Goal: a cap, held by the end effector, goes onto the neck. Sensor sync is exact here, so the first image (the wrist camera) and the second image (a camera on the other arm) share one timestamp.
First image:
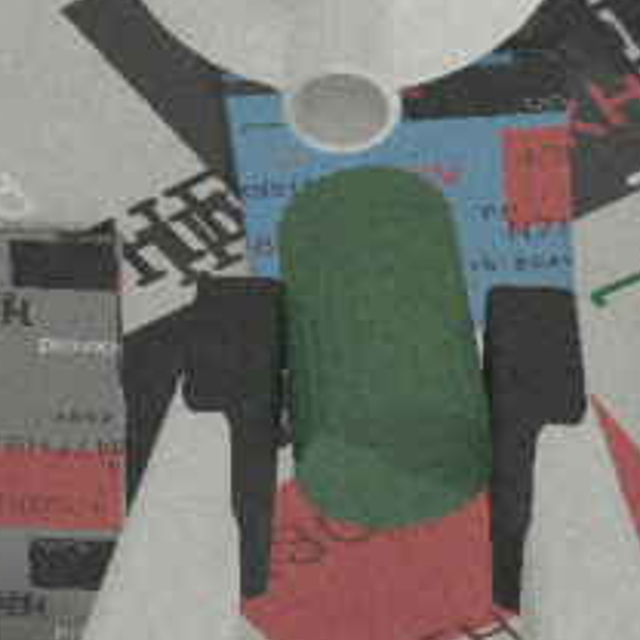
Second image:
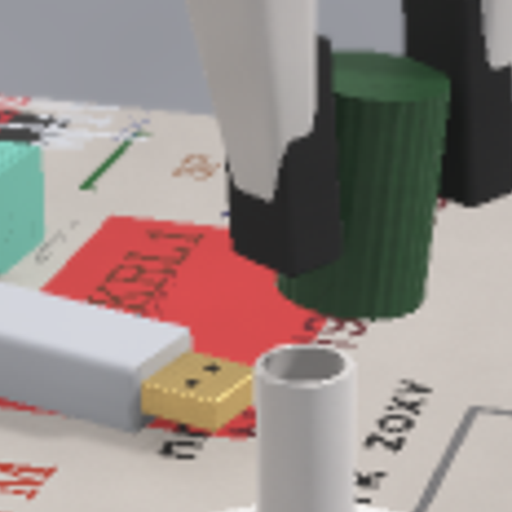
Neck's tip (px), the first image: (341, 110)
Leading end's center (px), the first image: (365, 227)
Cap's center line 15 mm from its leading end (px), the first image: (384, 378)
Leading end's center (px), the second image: (349, 289)
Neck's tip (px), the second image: (304, 364)
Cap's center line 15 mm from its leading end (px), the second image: (365, 149)
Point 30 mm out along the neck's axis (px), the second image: (301, 87)
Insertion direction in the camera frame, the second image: [0.02, 0.96, 0.29]
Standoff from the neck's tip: 9.3 mm
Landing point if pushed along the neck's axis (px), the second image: (350, 373)
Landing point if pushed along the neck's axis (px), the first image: (364, 150)
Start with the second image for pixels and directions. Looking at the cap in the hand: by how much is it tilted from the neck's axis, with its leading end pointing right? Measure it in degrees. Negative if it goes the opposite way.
-6
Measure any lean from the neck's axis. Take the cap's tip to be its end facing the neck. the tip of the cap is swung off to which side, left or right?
left
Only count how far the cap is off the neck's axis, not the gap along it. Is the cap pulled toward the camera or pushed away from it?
pulled
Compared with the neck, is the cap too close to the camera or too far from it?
Too close
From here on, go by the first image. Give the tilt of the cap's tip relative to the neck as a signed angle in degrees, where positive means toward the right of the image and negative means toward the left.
-5°
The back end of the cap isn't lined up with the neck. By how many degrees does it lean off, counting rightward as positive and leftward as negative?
+5°
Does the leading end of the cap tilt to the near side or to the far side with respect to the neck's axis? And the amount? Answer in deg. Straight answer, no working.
Near side, 4°
